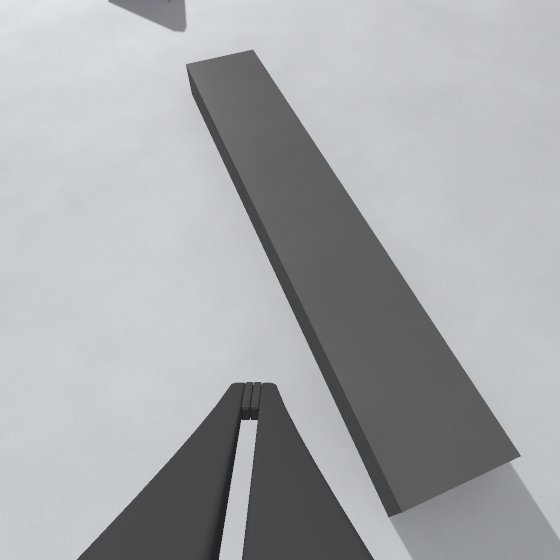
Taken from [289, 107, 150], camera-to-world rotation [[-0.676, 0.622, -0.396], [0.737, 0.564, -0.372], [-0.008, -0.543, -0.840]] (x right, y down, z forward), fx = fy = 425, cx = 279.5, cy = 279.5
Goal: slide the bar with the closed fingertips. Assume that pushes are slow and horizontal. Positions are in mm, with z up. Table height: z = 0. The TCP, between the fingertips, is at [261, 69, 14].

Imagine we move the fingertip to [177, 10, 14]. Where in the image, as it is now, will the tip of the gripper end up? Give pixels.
[291, 169]

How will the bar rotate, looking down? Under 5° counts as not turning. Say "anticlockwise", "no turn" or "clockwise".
no turn

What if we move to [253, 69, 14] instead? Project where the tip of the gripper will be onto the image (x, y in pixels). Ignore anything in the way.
[270, 370]
